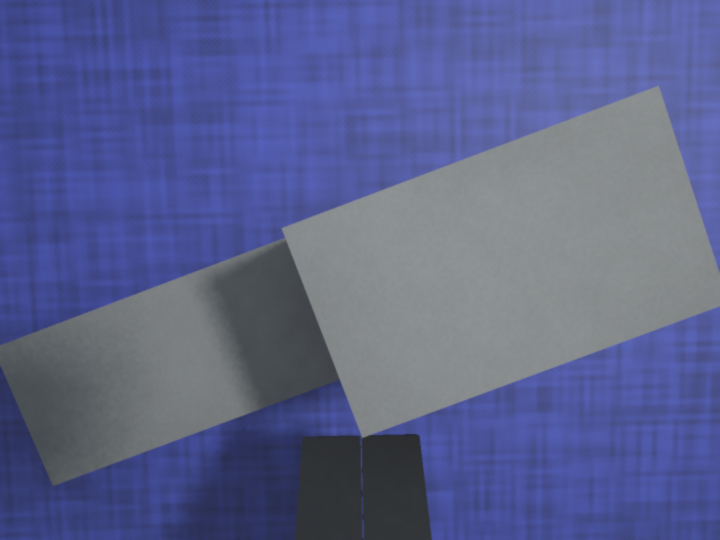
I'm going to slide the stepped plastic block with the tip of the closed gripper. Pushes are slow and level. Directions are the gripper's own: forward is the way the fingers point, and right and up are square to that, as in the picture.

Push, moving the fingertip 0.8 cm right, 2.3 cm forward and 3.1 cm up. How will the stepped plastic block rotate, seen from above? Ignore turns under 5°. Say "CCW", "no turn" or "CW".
no turn

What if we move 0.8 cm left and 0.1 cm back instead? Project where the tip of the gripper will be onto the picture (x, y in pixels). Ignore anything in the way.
(327, 465)

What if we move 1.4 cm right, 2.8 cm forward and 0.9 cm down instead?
(409, 385)
